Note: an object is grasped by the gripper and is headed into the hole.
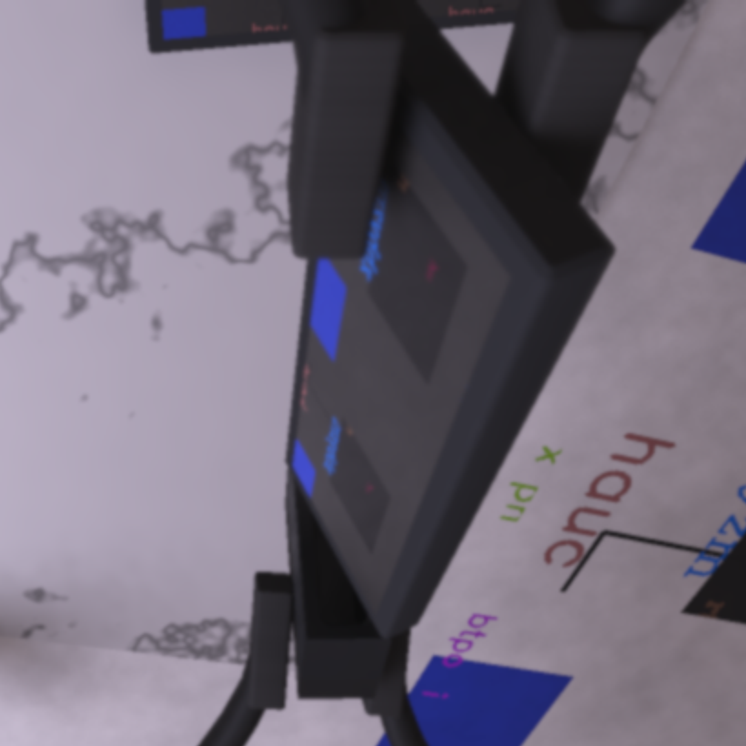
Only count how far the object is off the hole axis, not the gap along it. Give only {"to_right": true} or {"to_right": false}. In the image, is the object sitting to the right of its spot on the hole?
{"to_right": true}

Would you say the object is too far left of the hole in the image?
No

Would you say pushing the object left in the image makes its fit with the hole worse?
No

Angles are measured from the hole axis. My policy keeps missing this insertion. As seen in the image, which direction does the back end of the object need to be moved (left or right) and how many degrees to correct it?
Left, 2 degrees

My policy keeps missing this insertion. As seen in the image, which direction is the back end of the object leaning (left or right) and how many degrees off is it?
Right, 2 degrees

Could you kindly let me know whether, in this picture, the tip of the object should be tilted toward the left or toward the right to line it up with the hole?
The tip should be tilted toward the right.

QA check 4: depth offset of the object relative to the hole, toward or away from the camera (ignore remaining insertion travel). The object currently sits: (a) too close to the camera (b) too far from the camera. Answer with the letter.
a

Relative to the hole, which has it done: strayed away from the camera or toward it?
toward

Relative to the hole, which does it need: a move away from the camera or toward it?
away

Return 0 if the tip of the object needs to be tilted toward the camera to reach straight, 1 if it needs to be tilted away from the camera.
0

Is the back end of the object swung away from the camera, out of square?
No

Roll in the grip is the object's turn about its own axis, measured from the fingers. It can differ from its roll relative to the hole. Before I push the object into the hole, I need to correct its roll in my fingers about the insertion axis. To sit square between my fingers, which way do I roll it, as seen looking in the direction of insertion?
Clockwise

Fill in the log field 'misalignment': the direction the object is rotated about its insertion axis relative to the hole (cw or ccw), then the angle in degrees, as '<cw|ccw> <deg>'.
ccw 24
